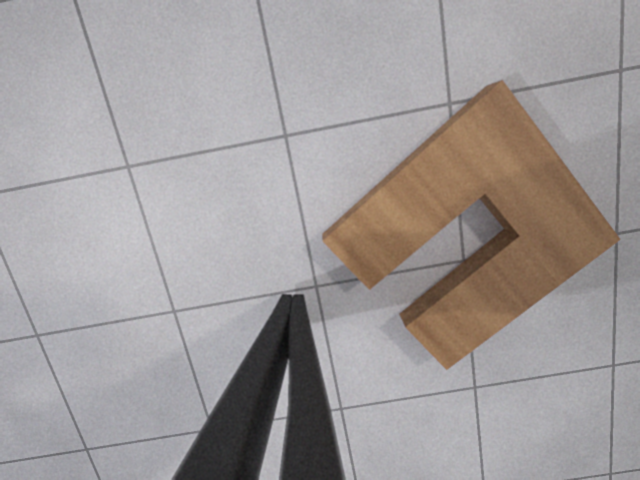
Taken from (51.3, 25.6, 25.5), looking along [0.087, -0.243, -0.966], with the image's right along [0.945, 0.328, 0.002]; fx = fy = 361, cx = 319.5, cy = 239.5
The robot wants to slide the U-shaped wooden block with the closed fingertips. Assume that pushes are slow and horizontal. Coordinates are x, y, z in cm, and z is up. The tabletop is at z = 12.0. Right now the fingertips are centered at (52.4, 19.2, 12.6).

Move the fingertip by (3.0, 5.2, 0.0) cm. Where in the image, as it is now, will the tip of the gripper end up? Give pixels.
(415, 215)

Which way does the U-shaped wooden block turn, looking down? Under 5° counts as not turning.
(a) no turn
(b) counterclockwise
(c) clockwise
c
